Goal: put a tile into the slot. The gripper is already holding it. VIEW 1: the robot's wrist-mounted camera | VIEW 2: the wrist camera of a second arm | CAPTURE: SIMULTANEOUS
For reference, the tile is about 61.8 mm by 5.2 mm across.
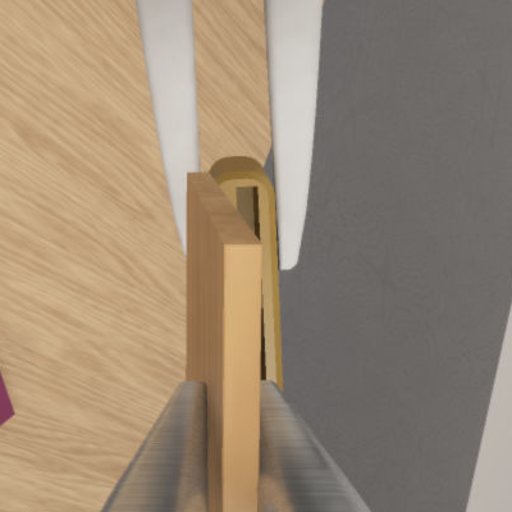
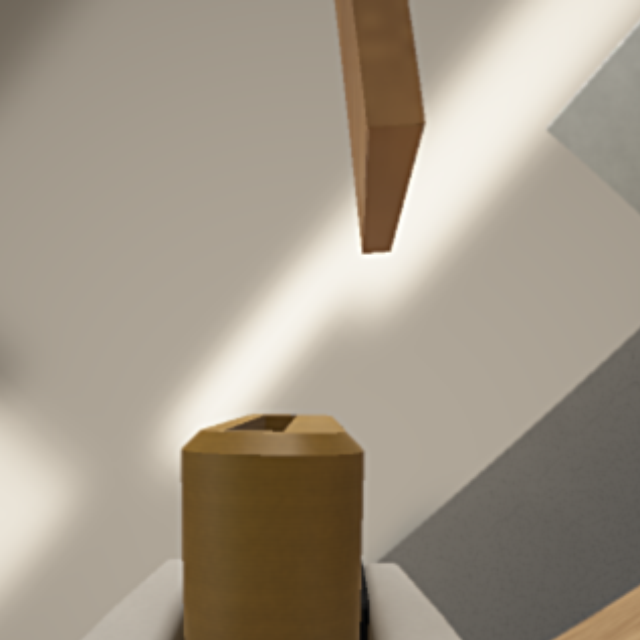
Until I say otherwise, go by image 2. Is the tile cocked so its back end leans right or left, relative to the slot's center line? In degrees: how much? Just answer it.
6° left
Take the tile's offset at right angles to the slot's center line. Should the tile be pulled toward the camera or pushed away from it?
pushed
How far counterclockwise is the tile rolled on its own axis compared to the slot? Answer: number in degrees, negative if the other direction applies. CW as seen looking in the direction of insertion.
-3
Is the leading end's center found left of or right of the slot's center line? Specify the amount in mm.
14.5 mm right
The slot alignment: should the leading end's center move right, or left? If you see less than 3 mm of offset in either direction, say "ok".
Left
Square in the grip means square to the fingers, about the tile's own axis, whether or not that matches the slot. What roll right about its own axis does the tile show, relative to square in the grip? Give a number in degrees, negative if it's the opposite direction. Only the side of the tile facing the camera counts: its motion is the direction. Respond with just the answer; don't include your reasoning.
-3
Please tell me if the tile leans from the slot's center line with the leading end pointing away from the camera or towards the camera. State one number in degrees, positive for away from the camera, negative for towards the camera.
0
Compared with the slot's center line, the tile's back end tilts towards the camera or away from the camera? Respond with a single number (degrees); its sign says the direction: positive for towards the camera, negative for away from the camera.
0
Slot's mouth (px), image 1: (252, 297)
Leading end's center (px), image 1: (196, 299)
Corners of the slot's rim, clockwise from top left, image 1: (236, 187), (257, 186), (267, 403), (246, 403)
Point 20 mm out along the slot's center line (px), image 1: (256, 323)
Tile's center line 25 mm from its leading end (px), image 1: (207, 339)
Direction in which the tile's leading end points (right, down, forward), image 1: [-0.01, -0.10, 1.00]
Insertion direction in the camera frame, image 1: [0.10, -0.11, 0.99]
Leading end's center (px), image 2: (383, 210)
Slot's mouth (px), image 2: (271, 420)
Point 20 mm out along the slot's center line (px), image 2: (274, 278)
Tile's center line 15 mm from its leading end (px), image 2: (371, 105)
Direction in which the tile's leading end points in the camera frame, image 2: [0.09, 0.99, 0.13]
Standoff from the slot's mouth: 27.9 mm
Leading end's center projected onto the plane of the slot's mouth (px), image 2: (380, 424)
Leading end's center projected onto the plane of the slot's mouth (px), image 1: (198, 265)
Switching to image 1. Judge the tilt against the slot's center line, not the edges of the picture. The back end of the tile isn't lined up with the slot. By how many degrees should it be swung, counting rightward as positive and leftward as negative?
-6°
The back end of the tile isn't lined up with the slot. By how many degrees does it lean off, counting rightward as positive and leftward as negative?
+6°
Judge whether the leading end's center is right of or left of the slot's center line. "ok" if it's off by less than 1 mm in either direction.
Left
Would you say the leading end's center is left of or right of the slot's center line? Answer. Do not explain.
Left
